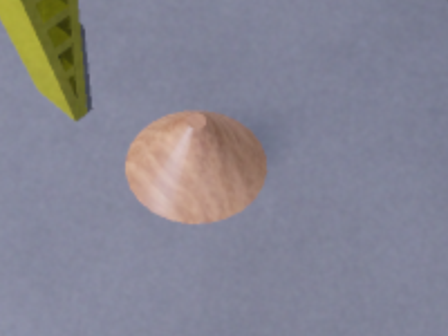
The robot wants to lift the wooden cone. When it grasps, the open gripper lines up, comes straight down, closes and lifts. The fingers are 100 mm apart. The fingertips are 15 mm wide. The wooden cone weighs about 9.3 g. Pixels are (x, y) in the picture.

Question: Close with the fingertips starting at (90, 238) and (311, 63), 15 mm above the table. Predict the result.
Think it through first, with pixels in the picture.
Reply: Way in: clear.
The fingers overlap it by 8 mm from their tips.
They meet a corner or a slope.
That's too steep for friction to hold.
Answer: It slips out of the fingers as they lift.
